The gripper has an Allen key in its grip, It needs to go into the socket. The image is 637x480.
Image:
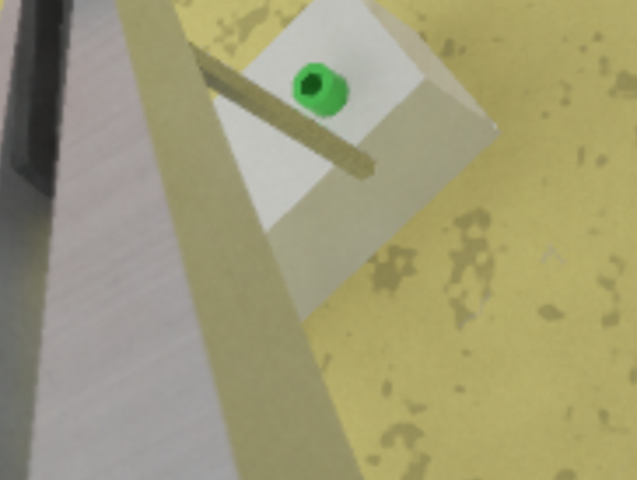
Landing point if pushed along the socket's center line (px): (404, 192)
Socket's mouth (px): (311, 84)
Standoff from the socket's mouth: 10.2 mm

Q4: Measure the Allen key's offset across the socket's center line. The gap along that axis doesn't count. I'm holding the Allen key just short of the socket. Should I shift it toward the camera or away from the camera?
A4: I should shift it away from the camera.

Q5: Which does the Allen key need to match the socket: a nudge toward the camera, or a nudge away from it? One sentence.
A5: It needs a nudge away from the camera.
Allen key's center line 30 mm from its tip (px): (228, 82)

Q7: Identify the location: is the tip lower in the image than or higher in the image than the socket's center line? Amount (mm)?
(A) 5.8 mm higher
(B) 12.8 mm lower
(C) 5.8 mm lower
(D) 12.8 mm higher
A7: C

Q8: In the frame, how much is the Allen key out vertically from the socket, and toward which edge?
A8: 5.8 mm, toward the bottom edge

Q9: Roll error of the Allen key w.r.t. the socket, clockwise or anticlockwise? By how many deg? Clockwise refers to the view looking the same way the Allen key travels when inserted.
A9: Can't tell exactly from this view: somewhere between 44° clockwise and 4° clockwise. I'd look again from closer, or from another side.
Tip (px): (364, 167)
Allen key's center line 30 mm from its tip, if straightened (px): (231, 85)

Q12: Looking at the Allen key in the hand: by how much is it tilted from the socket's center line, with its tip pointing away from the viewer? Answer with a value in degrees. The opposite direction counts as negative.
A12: -1
